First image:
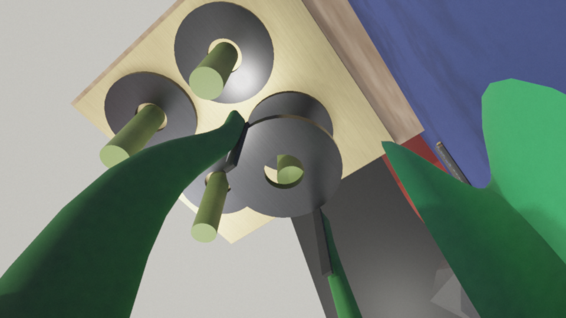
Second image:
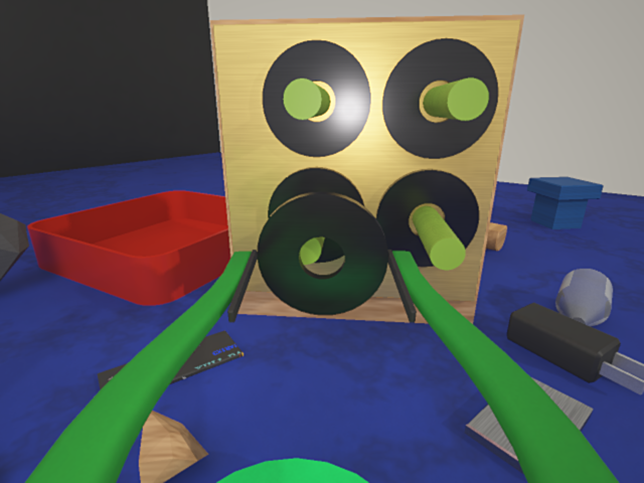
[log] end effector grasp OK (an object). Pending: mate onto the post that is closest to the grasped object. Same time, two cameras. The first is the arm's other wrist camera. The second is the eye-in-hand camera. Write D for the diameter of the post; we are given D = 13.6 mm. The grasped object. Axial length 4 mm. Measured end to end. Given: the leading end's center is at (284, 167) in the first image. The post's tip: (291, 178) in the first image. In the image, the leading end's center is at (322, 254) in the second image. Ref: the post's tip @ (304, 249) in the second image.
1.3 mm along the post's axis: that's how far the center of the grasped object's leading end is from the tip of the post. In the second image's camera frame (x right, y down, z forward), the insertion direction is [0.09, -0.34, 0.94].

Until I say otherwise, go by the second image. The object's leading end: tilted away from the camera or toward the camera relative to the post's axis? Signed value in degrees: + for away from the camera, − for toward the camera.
0
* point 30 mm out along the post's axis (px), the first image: (292, 221)
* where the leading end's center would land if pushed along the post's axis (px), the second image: (322, 253)
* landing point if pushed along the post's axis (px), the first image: (284, 166)
